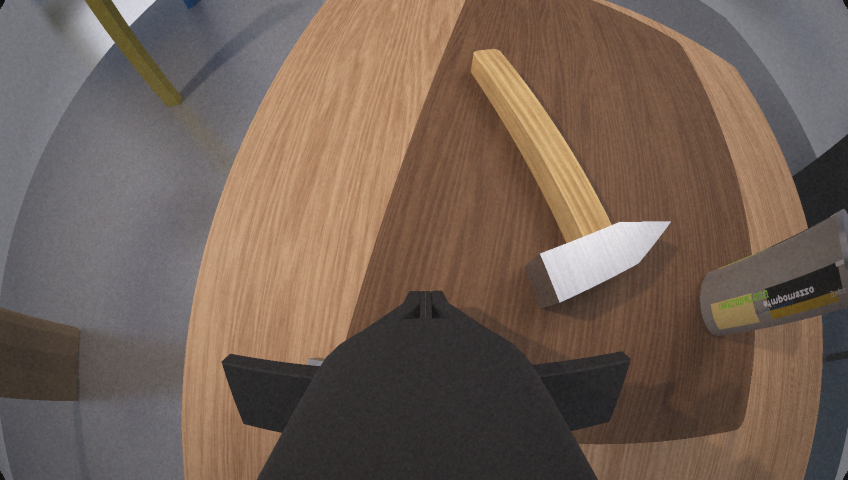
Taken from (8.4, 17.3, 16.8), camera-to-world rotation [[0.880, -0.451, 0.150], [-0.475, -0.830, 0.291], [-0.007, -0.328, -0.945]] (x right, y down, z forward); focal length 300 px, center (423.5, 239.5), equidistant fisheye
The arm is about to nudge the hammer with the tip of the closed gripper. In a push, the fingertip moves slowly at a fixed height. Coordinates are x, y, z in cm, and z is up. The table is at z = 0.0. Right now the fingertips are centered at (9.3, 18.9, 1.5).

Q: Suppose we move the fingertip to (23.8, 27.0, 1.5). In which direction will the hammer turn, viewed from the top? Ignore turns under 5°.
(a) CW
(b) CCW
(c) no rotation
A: a

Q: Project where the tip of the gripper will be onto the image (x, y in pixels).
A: (545, 105)

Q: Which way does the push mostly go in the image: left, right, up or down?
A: up

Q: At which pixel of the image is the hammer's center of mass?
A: (591, 244)

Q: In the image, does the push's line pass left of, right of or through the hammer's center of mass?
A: Left of it
